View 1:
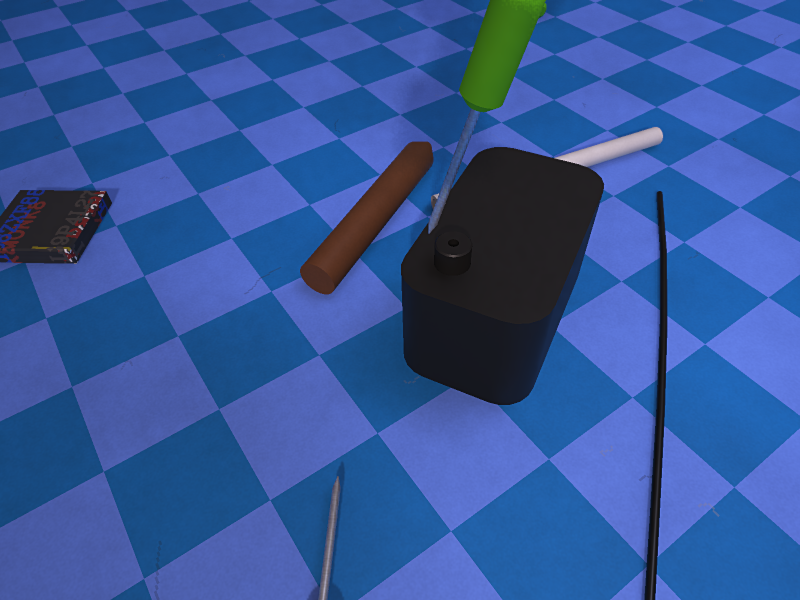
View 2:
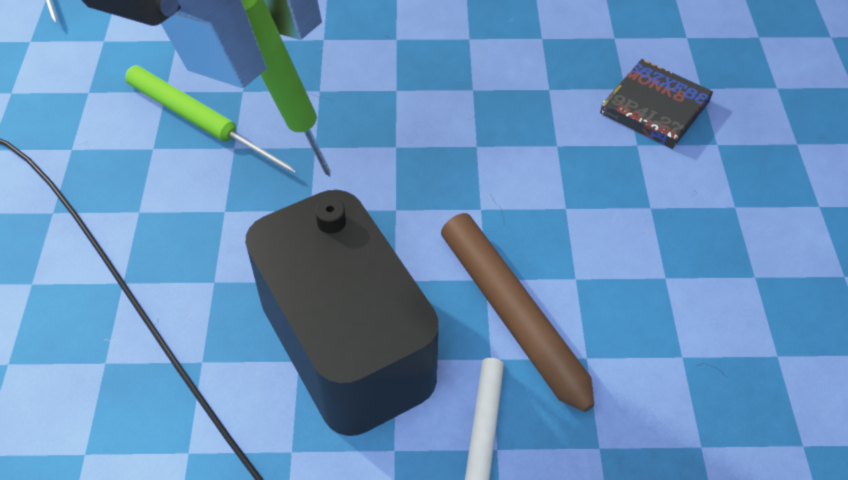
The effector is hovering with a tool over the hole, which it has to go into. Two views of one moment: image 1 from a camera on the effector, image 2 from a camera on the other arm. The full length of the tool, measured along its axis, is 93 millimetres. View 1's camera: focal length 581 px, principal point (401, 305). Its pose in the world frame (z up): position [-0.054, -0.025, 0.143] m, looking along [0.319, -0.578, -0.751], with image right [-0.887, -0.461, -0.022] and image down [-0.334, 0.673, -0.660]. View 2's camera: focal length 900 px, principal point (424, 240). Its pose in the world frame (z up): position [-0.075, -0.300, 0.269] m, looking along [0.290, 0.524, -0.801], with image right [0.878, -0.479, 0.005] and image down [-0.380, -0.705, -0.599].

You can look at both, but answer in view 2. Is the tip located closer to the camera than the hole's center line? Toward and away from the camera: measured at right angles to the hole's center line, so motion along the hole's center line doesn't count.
no

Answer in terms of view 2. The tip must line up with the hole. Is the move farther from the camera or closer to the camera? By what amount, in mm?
closer, 7.5 mm

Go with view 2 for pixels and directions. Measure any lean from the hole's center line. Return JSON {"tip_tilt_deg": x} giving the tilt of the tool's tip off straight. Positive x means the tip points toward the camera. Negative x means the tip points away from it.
{"tip_tilt_deg": -12}

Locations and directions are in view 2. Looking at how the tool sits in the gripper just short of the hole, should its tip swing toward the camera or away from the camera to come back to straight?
Its tip should swing 12° toward the camera.

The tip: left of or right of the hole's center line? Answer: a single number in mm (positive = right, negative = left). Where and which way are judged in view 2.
1.2

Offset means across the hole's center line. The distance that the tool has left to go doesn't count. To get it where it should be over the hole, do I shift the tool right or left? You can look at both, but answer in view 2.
left

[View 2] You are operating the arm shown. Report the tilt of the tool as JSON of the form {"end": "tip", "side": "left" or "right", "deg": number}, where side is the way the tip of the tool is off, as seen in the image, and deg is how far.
{"end": "tip", "side": "right", "deg": 10}

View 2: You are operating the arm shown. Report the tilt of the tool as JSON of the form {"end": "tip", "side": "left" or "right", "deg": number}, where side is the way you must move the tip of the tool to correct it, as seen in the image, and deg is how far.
{"end": "tip", "side": "left", "deg": 10}

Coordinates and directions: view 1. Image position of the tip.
(429, 233)

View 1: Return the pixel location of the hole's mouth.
(453, 242)

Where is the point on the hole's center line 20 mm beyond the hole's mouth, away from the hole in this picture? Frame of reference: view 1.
(457, 177)

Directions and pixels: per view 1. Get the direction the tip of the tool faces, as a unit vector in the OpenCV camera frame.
[-0.25, 0.65, 0.72]

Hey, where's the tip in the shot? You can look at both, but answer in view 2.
(329, 176)

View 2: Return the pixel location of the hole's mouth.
(329, 208)

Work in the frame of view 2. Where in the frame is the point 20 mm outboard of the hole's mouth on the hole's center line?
(324, 167)

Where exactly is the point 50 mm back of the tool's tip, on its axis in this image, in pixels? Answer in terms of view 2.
(288, 92)

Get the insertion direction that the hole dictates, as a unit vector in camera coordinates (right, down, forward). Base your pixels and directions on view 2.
[-0.01, 0.60, 0.80]

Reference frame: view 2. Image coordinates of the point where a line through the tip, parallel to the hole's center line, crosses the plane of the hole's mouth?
(331, 190)

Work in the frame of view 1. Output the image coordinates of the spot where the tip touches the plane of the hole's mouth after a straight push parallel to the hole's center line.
(428, 255)

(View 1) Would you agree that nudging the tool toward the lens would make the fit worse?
Yes
